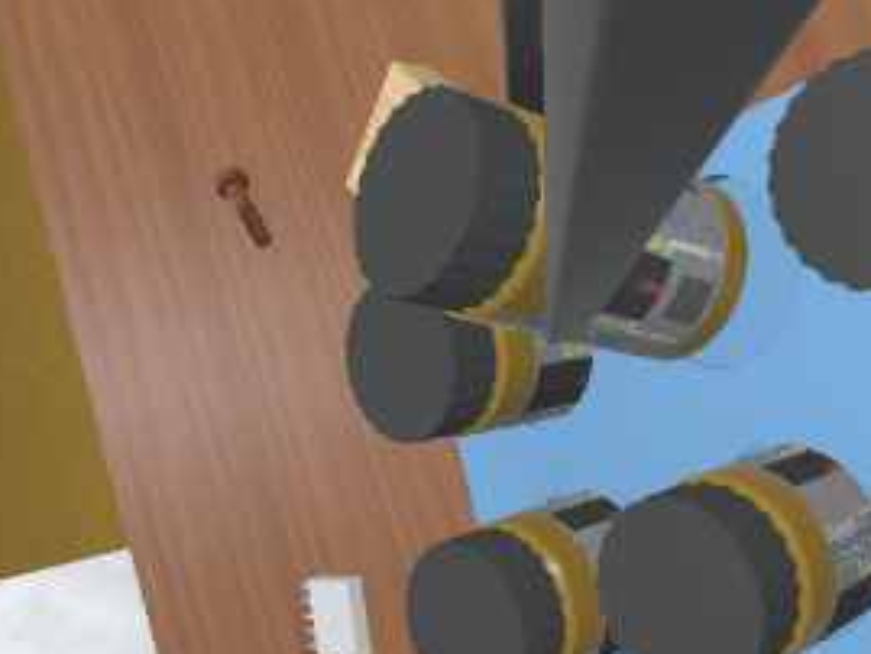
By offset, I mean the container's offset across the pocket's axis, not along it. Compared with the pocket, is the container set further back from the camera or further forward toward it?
Further back

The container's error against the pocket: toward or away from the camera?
Away

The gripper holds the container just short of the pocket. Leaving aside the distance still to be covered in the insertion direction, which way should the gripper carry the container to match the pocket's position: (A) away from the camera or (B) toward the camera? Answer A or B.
B

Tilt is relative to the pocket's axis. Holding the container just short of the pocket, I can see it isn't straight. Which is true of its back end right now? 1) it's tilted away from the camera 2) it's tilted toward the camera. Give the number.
1

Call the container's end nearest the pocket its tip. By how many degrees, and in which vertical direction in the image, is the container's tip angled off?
14.5° down

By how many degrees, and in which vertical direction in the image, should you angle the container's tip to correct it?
14.5° up
